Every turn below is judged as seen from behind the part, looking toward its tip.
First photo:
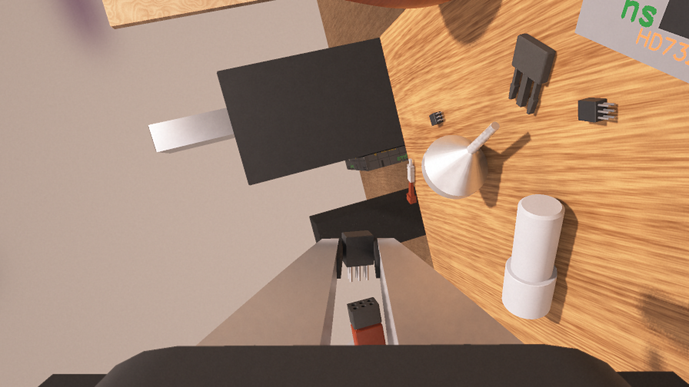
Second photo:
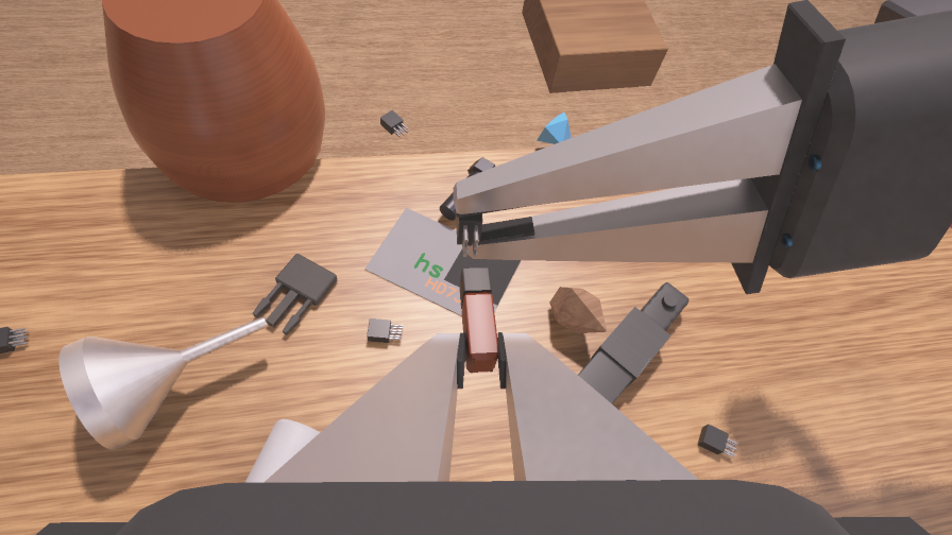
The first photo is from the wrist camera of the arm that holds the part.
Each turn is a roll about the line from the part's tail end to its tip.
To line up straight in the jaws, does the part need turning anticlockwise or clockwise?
clockwise
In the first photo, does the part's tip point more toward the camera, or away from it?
away
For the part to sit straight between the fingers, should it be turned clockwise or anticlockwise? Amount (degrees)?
clockwise, 14°
